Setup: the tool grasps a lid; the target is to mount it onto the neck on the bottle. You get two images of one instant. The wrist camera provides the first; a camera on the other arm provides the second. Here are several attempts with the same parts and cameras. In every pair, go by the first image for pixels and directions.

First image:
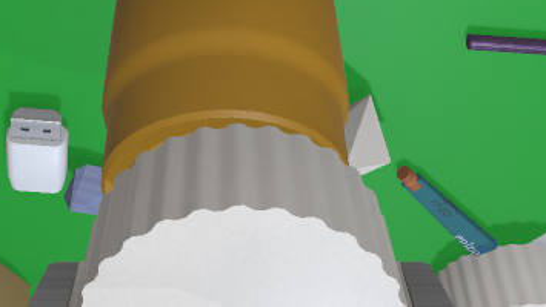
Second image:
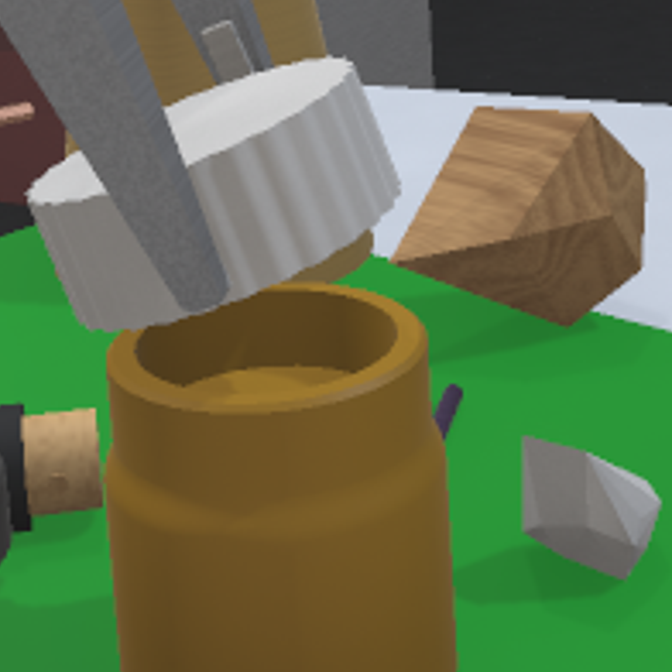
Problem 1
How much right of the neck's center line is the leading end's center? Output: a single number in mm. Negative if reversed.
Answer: 2.5
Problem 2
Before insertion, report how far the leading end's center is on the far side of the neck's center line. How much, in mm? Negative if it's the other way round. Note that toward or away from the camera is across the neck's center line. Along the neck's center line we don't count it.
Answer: -3.8
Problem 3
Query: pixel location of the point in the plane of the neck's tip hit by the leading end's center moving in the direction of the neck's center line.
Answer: (237,182)

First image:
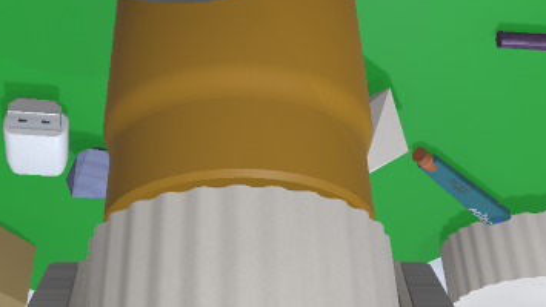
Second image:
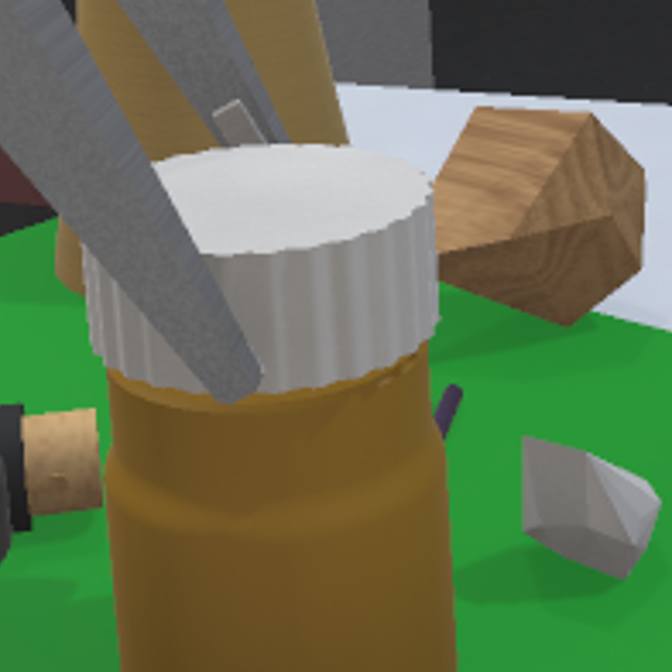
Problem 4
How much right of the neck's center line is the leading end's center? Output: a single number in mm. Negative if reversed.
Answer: 0.0
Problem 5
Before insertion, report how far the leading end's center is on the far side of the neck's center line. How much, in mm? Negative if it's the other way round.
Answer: 0.0
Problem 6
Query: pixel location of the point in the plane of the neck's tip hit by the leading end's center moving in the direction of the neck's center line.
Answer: (238,237)

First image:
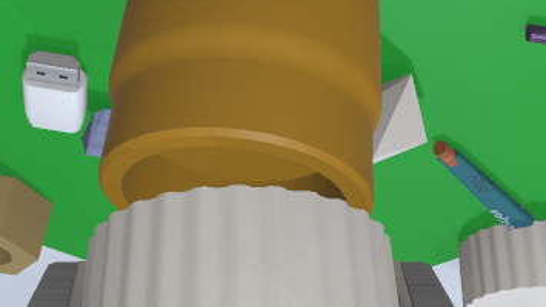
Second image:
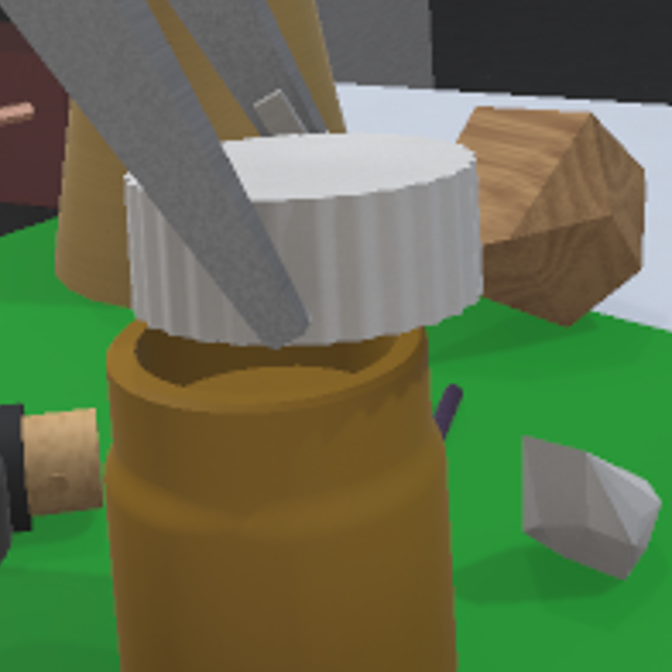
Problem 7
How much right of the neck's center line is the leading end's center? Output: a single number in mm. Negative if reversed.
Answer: 2.0
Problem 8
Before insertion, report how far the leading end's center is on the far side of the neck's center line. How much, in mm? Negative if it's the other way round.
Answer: 6.8
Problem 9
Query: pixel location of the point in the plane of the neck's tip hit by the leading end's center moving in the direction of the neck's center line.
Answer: (242,217)
